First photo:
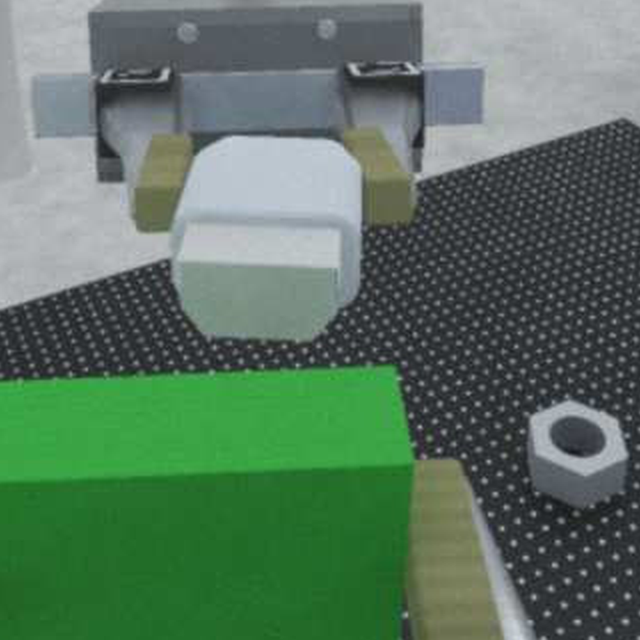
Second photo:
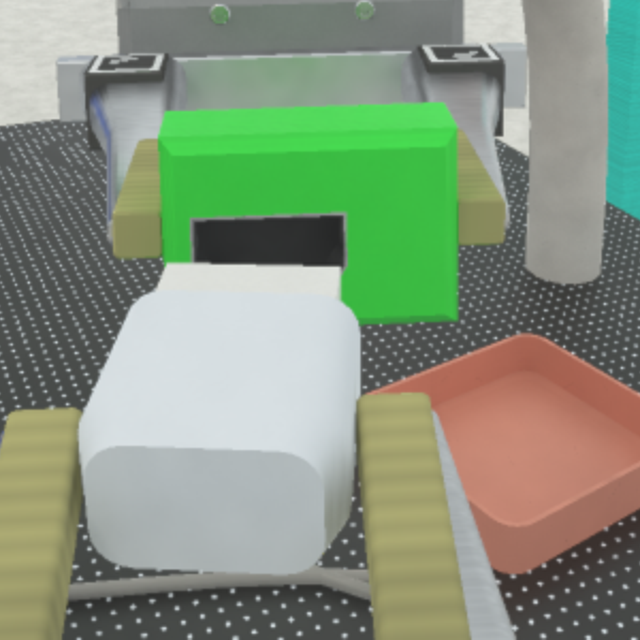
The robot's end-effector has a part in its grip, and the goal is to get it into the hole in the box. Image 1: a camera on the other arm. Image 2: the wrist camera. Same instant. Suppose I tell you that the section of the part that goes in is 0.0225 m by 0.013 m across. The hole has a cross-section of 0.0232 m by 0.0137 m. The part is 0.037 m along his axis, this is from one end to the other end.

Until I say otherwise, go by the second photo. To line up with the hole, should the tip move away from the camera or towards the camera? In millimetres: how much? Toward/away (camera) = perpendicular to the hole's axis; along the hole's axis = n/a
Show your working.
The second photo: tip at (255, 308), hole at (269, 259)
The first photo: tip at (257, 302), hole at (249, 477)
Let g be the gap along the axis, d the offset away from the second photo's camera, and s the offset to the right in the second photo
s ≈ -2.1 mm
In the second photo it looks 6.2 mm out along the axis: 0.41 g + 0.91 d + 0.01 s = 6.2
In the first photo it looks 23.2 mm out along the axis: 0.76 g - 0.65 d - 0.01 s = 23.2
Solving: g = 26.2 mm, d = -5.0 mm
=> 5.0 mm away
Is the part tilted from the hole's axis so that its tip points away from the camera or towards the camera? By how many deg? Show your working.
If it were straight, the part would be seen about 26° from end-on
It's seen about 32° from end-on
Its rear end leans 32 - 26 = 6° away from the camera, so its tip points towards the camera
=> 6° towards
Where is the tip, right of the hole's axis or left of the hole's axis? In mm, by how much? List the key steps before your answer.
Tip at (255, 308), hole at (269, 259)
Gap along the axis ≈ 26.2 mm
Pushed straight in, it lands at (256, 230)
Its miss has a component of 13.4 px left
Scale that way ≈ 6.49 px/mm
Offset = 13.4 / 6.49 = 2.1 mm
=> 2.1 mm left
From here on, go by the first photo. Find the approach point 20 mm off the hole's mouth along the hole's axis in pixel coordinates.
(245, 360)
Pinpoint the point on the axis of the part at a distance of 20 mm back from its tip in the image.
(270, 227)
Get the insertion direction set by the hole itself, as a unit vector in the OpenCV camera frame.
[0.05, 0.50, -0.87]
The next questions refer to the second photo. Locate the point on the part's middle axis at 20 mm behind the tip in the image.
(231, 403)
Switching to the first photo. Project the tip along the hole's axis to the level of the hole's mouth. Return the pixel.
(264, 448)
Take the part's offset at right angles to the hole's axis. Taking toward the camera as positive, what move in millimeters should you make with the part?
-4.9 mm
